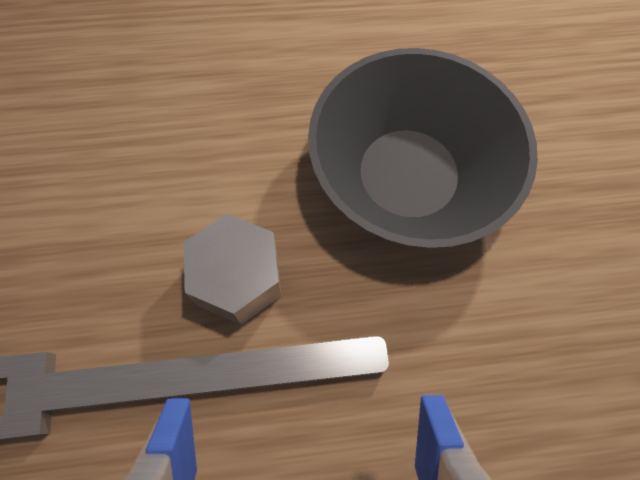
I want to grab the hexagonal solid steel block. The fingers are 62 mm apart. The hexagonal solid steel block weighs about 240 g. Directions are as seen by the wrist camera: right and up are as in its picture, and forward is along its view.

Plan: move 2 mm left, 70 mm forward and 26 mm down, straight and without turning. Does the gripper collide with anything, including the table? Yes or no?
Yes

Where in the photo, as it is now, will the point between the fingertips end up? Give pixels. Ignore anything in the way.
(306, 429)

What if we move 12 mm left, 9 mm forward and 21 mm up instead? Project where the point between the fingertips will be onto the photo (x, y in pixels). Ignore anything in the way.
(266, 349)

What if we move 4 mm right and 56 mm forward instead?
(319, 376)

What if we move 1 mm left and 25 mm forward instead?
(304, 402)

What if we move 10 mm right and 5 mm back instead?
(344, 441)

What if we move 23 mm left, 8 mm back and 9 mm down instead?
(219, 479)

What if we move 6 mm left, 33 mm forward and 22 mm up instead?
(290, 331)

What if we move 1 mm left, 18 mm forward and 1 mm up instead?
(305, 406)
